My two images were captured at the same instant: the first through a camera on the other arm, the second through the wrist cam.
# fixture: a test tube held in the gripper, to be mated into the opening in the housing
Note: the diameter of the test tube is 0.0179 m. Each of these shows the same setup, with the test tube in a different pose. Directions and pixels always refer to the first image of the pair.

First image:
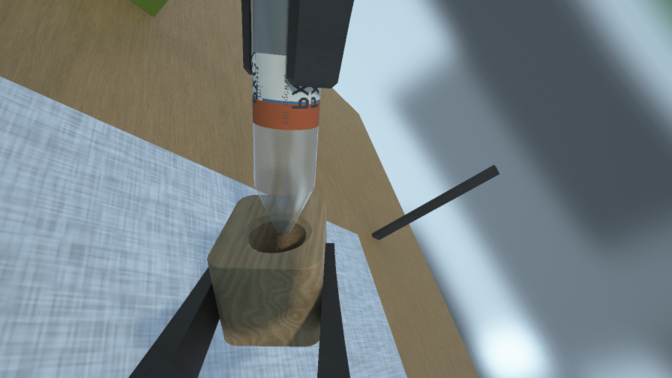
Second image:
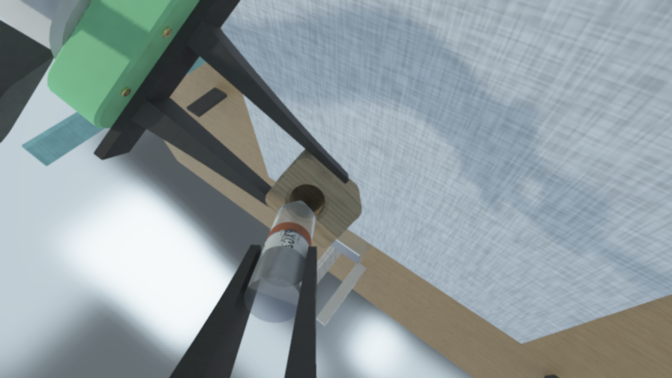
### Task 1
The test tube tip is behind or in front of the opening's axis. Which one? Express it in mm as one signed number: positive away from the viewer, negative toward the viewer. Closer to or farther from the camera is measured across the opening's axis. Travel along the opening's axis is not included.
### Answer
-2.5

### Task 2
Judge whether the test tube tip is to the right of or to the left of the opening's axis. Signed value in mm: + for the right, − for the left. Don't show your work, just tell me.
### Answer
2.1
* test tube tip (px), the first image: [283, 230]
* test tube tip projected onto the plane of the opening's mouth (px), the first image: [284, 235]
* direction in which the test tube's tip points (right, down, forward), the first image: [-0.08, 0.92, 0.39]

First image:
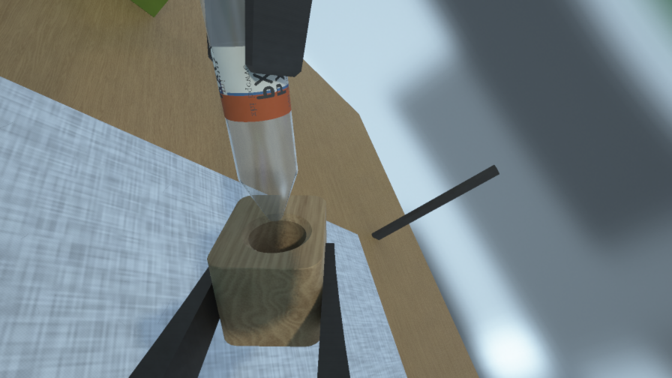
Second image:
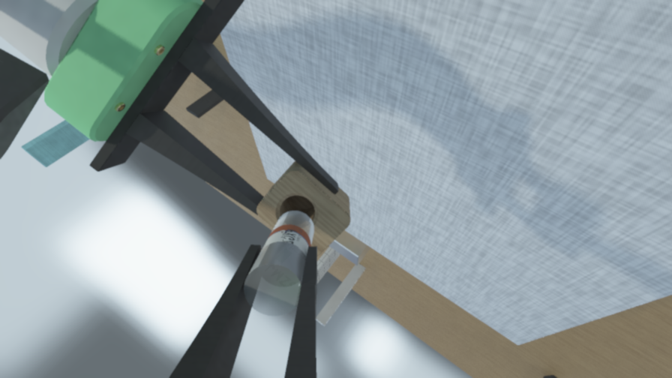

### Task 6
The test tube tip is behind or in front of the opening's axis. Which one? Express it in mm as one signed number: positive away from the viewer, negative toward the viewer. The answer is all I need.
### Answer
1.9

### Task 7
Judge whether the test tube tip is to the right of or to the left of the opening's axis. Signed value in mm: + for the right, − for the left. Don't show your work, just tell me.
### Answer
-0.2
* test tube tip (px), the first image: [275, 217]
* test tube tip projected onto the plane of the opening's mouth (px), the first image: [276, 228]
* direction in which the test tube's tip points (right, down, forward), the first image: [0.05, 0.87, 0.48]
